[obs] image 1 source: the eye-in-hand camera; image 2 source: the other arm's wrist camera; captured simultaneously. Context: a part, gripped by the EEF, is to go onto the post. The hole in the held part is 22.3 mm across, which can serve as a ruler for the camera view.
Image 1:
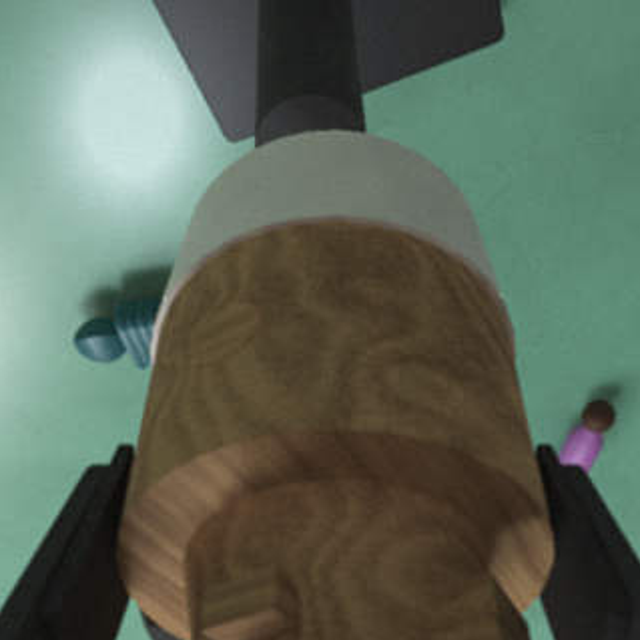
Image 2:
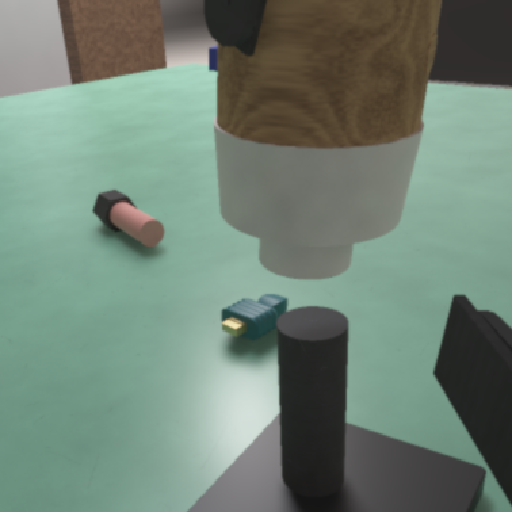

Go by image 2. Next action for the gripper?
Swing the part's back end 4.7 deg left and 2.0 deg away from the camera, pivoting on its leading end. Shift the part 0.2 cm right and 0.2 cm away from the camera. Then push it straight on.
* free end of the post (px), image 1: (311, 149)
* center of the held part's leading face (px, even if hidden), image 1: (332, 222)
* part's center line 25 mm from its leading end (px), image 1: (333, 318)
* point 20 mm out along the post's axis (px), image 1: (314, 219)
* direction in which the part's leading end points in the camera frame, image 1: [-0.01, -0.77, 0.63]
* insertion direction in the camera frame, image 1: [-0.04, -0.82, 0.57]
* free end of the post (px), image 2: (312, 322)
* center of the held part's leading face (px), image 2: (304, 259)
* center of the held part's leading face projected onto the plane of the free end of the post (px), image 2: (304, 325)
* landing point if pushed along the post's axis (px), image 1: (327, 149)
